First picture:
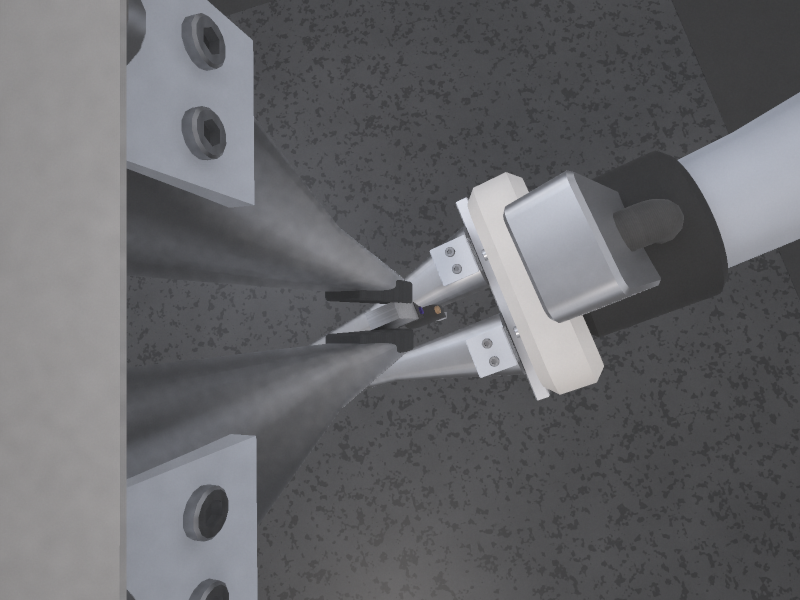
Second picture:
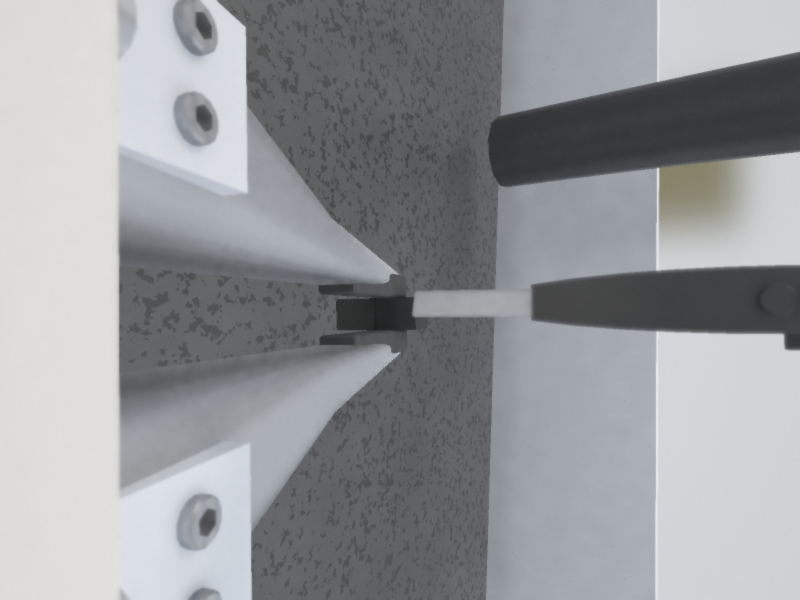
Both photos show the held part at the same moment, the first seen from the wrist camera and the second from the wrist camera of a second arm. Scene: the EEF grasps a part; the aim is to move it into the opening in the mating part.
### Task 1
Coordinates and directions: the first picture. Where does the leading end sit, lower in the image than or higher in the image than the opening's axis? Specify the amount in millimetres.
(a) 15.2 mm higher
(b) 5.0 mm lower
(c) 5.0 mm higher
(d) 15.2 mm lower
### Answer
a

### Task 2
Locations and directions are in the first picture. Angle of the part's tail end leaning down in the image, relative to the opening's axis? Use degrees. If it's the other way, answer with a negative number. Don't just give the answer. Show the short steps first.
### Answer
Leading end at [442, 316]
50 mm back along its center line: [402, 316]
If it were straight, that would be at [403, 318]
The difference has a component of 2.1 px up in the image
At about 3.31 px/mm, that's 2.1 / 3.31 = 0.6 mm
Its tail end leans asin(0.6 / 50) = 1° that way, so its leading end points down in the image
So: -1

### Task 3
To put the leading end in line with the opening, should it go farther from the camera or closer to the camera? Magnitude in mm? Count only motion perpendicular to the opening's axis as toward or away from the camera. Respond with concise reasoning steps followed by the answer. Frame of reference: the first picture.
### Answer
The first picture: leading end at [442, 316], opening at [287, 382]
The second picture: leading end at [420, 304], opening at [421, 312]
Let g be the gap along the axis, d the offset away from the first picture's camera, and s the offset downward in the first picture
s ≈ -15.2 mm
In the first picture it looks -63.6 mm out along the axis: 0.53 g + 0.85 d + 0.05 s = -63.6
In the second picture it looks -0.1 mm out along the axis: 0.96 g + 0.26 d + 0.05 s = -0.1
Solving: g = 24.9 mm, d = -89.5 mm
So: 89.5 mm farther
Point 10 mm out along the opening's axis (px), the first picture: [276, 385]
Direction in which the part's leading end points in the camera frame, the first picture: [0.32, 0.04, 0.95]
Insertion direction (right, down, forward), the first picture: [0.31, 0.02, 0.95]
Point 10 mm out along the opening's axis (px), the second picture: [456, 312]
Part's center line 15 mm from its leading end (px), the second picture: [591, 302]
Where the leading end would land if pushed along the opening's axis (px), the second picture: [198, 309]
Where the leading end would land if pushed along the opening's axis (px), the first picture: [455, 316]
